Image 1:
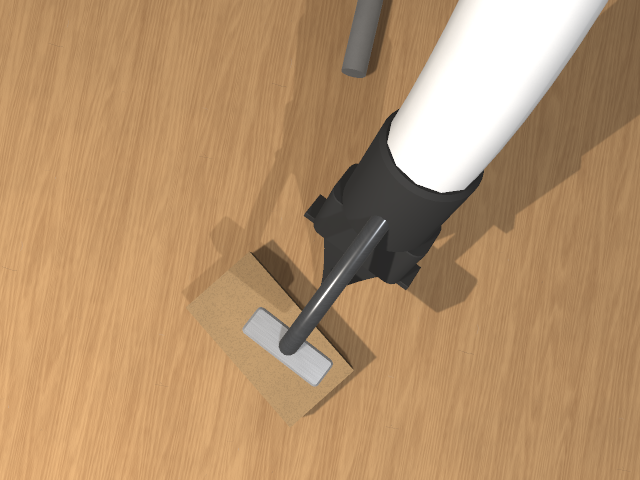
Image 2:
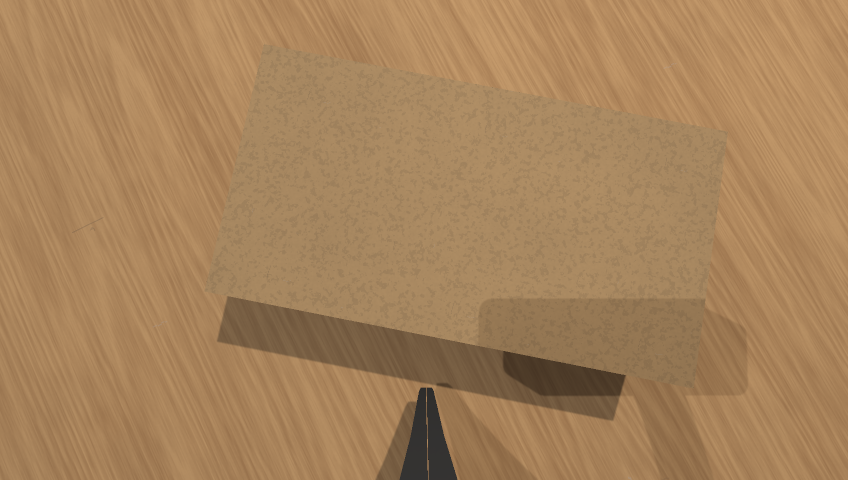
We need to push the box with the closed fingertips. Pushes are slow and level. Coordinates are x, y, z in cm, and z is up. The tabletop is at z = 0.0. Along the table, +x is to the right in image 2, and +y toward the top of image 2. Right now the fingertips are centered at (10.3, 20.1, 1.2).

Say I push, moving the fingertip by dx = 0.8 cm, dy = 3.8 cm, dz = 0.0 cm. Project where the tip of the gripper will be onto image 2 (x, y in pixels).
(449, 272)

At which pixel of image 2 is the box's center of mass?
(464, 217)

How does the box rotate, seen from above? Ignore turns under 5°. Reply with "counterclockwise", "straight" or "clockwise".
straight

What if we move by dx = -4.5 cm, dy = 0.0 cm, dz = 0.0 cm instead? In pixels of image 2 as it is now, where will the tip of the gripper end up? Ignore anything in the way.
(288, 391)
